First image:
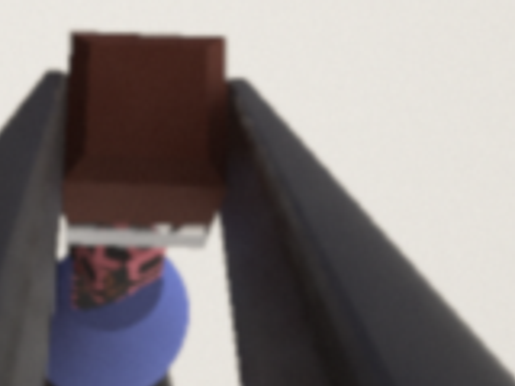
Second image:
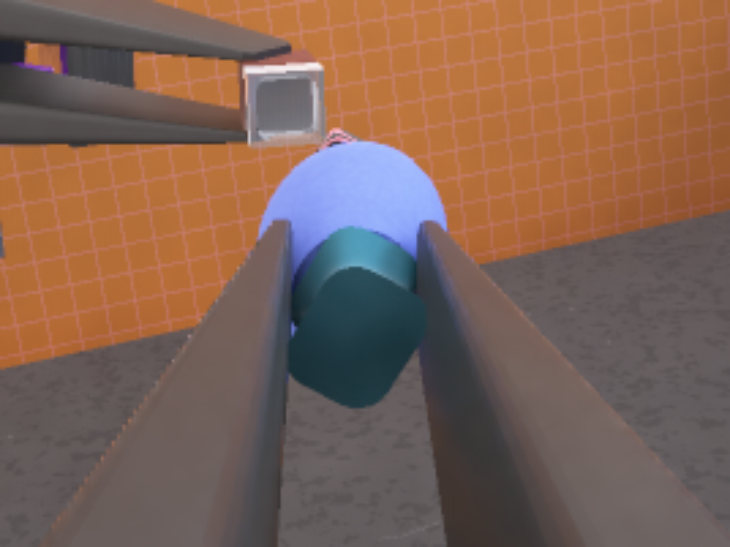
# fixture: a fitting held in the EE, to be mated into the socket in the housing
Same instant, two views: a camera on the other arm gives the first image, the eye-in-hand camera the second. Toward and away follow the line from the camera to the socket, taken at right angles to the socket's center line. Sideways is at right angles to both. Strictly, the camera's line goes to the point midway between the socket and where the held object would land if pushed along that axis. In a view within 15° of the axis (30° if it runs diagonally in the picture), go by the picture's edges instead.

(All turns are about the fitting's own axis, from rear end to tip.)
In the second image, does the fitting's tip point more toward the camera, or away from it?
Away
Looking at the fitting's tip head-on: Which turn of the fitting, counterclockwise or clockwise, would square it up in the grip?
Clockwise
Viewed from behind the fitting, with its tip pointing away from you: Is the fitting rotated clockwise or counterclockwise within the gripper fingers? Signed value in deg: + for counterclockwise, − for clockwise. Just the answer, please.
-29
